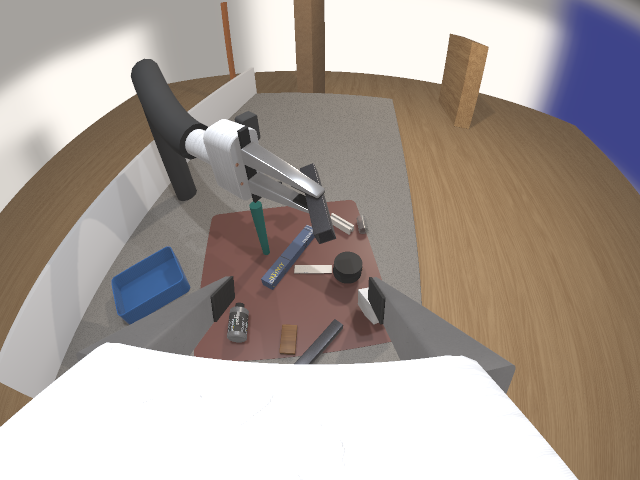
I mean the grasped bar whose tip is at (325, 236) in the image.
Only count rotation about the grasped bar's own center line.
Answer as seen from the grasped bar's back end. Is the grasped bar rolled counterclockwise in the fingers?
no
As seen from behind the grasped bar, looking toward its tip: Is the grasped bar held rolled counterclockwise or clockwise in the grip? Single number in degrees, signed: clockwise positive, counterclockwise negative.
19
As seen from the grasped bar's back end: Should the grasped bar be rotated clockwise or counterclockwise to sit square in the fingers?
counterclockwise
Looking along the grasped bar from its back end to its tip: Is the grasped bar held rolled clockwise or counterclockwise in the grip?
clockwise
